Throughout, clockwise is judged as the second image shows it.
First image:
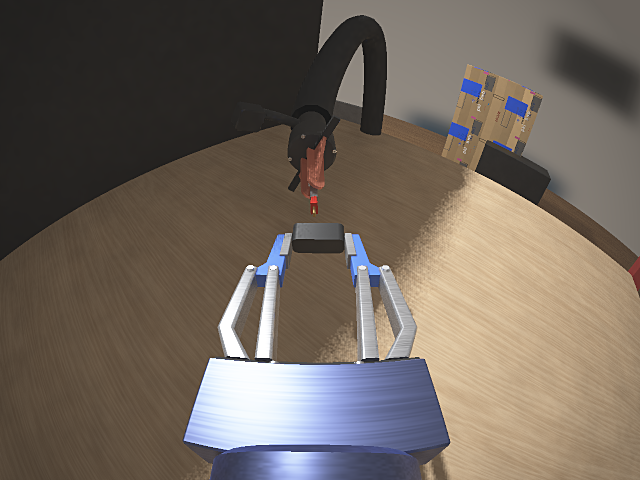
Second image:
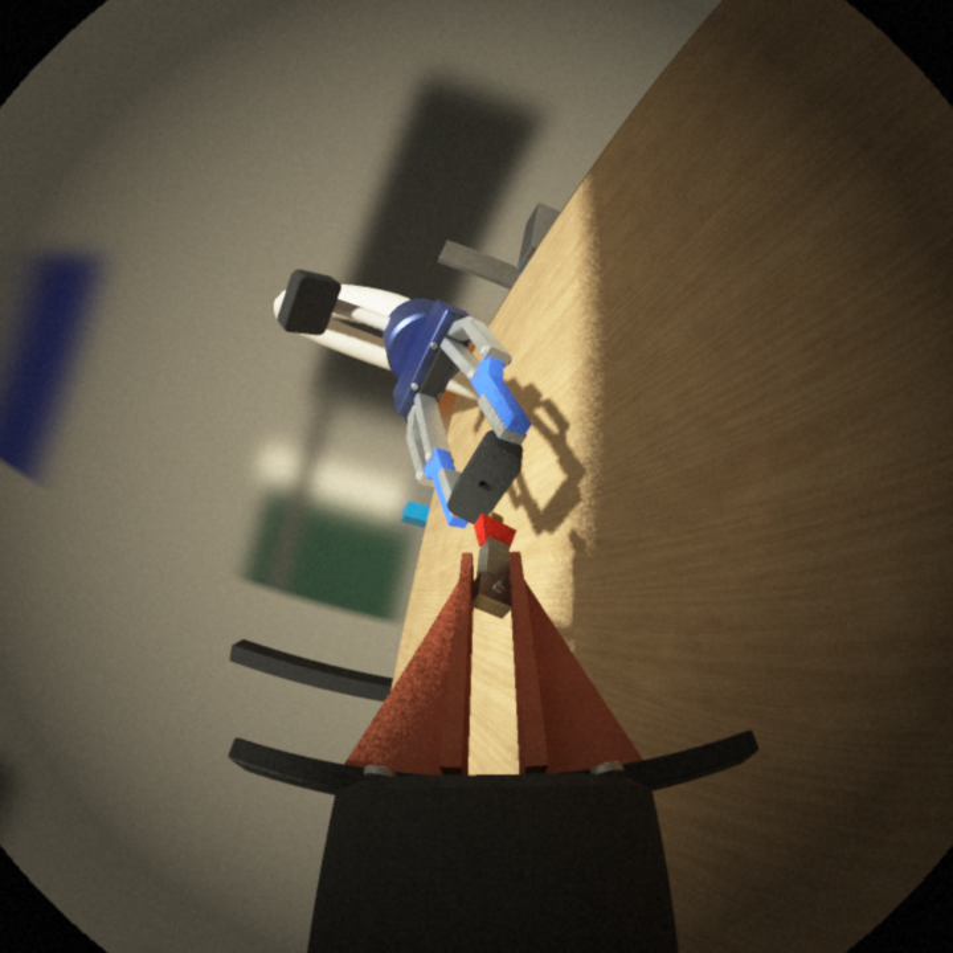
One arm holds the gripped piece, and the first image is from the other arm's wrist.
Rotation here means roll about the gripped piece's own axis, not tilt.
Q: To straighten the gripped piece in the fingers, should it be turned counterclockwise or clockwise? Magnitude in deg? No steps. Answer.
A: counterclockwise, 31 degrees
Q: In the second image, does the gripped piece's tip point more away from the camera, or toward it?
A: away
